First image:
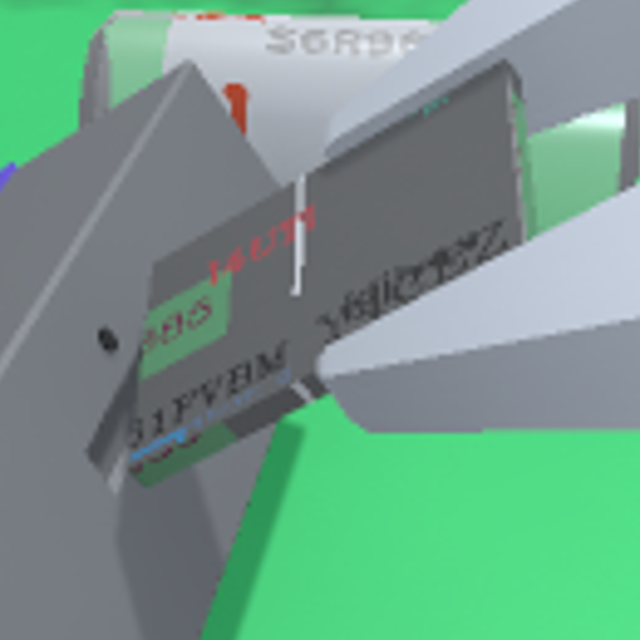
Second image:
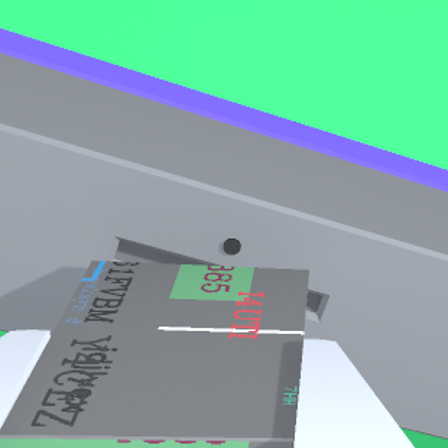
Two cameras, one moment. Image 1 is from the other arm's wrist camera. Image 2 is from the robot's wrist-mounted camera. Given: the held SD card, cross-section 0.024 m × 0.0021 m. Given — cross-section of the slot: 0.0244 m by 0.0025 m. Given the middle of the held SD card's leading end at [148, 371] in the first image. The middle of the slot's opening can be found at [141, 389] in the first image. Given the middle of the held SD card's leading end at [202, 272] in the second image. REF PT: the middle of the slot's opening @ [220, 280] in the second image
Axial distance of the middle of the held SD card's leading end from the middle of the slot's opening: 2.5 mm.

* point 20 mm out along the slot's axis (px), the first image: [362, 268]
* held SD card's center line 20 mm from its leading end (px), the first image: [374, 246]
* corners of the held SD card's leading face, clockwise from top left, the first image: [150, 265], [167, 282], [144, 489], [126, 471]
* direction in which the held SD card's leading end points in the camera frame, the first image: [-0.78, 0.42, 0.47]
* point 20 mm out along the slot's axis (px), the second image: [194, 375]
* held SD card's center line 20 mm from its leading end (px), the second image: [173, 369]
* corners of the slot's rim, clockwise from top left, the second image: [118, 242], [322, 298], [316, 316], [112, 261]
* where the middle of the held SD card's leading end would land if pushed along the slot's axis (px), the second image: [205, 262]
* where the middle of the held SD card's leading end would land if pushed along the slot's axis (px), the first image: [122, 385]
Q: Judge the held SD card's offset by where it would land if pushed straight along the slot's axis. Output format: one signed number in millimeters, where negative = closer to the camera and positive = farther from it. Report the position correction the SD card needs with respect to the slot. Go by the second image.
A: 2
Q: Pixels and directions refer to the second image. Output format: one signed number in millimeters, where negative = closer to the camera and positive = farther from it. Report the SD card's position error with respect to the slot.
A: -2
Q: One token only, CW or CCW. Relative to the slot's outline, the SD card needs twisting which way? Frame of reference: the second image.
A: CW
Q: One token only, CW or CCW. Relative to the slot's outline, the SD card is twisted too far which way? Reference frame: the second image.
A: CCW
